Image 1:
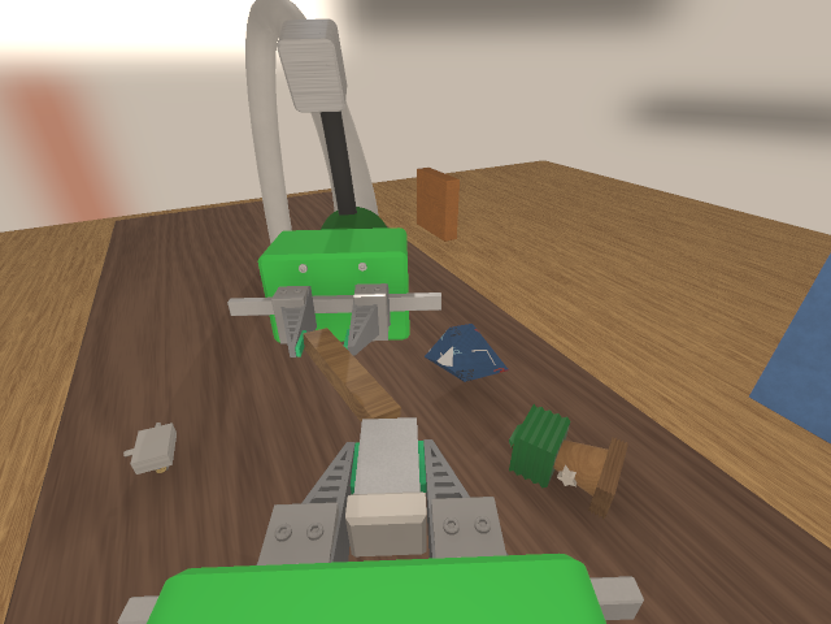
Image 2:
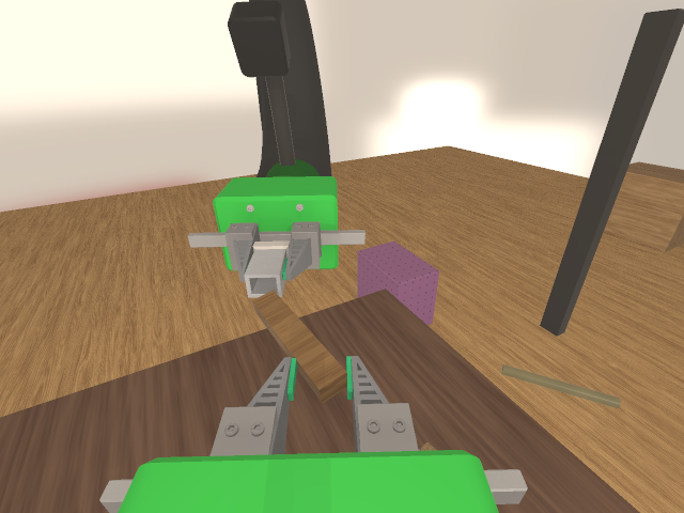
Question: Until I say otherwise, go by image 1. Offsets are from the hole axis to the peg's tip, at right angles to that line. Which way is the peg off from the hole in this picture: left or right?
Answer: left
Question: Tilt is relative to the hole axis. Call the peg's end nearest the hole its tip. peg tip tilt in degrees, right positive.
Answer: 33
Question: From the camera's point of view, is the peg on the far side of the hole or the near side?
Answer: The far side
